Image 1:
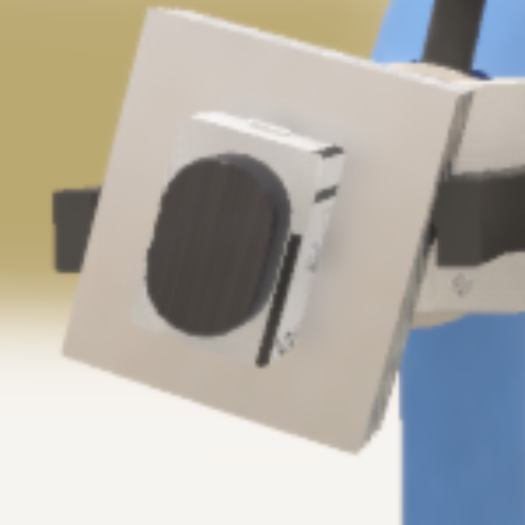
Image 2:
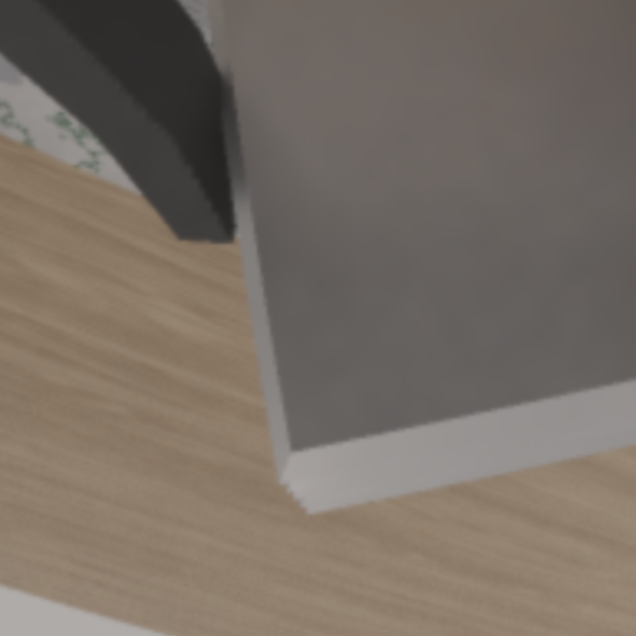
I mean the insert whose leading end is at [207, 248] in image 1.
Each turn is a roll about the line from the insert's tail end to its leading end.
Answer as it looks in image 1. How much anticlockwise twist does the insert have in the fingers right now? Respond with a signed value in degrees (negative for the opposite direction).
-18

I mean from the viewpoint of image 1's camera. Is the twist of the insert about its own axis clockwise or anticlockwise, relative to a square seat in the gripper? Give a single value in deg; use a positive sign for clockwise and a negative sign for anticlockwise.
18

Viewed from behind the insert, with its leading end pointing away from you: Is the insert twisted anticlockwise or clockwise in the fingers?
Anticlockwise

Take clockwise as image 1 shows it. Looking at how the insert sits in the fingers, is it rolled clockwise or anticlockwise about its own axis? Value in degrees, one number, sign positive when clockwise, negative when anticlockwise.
18
